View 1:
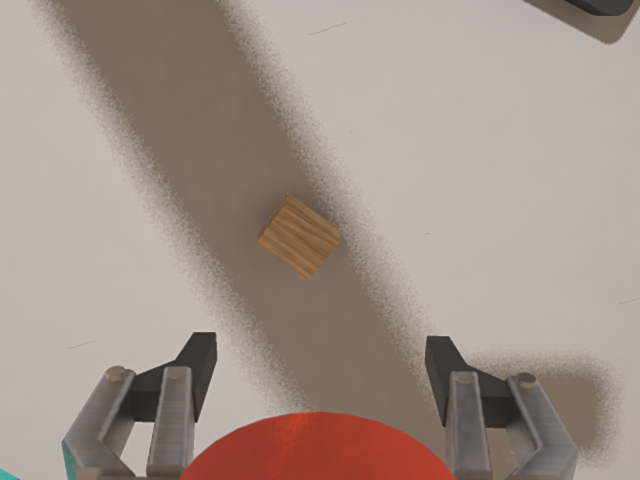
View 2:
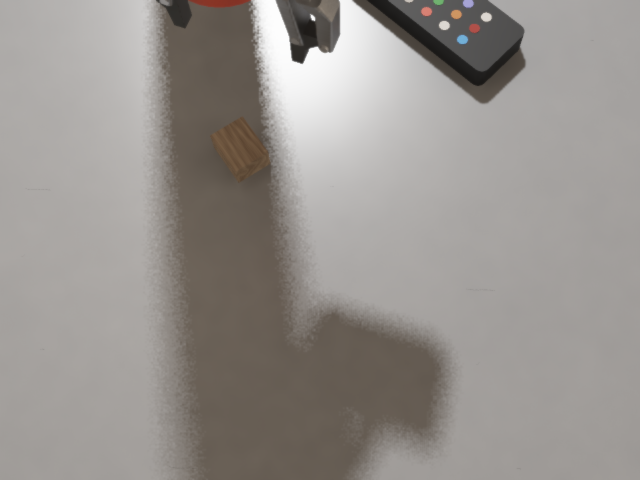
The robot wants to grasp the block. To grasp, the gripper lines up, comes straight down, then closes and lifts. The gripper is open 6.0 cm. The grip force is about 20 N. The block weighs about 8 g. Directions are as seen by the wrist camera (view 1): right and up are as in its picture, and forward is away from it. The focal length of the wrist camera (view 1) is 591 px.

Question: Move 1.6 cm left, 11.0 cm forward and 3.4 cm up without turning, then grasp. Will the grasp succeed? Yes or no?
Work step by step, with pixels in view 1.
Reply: Open fingertips: (223, 233) and (349, 235)
Their height above the table: 1.3 cm
Way in: clear.
The fingers overlap it by 0.4 cm from their tips.
Width at the pads: 3.9 cm
Once gripped, the pads press on it head-on.
Weight: about 8 g
Center of mass: (298, 236), 0.2 cm horizontally from the middle of where it's gripped
The pads can hold that.
Answer: Yes
